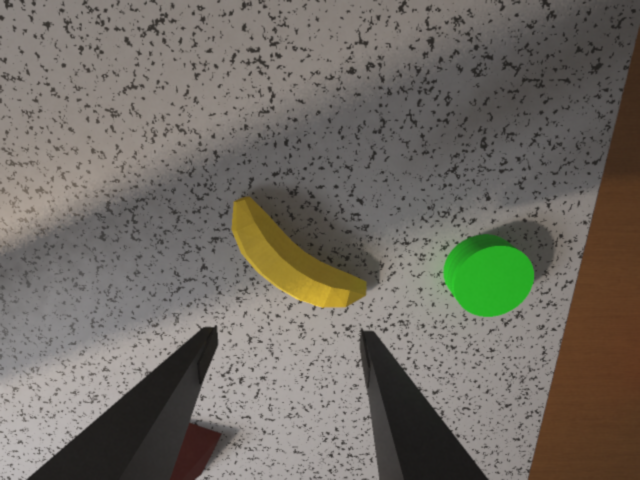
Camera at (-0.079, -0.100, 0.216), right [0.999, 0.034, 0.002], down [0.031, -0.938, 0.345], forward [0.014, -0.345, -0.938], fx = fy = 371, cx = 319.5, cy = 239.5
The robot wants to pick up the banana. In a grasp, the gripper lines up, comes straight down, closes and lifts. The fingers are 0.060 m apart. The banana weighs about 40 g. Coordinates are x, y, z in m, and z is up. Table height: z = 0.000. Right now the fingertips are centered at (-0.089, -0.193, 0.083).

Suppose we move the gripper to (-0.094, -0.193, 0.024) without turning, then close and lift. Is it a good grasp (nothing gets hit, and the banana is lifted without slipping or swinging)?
No.

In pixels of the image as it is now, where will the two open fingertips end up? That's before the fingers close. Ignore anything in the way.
(235, 274) and (341, 276)

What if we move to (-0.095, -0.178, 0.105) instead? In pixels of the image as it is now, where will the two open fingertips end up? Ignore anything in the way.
(182, 334) and (352, 338)

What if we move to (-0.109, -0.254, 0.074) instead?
(190, 425) and (309, 427)

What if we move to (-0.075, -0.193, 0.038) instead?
(266, 286) and (378, 289)

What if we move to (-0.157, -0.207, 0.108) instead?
(17, 399) and (180, 403)

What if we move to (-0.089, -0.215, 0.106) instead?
(206, 416) and (362, 419)

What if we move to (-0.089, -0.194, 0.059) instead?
(231, 306) and (354, 309)

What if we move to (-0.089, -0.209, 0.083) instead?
(220, 365) and (357, 368)

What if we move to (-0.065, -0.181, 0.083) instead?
(276, 312) and (421, 315)
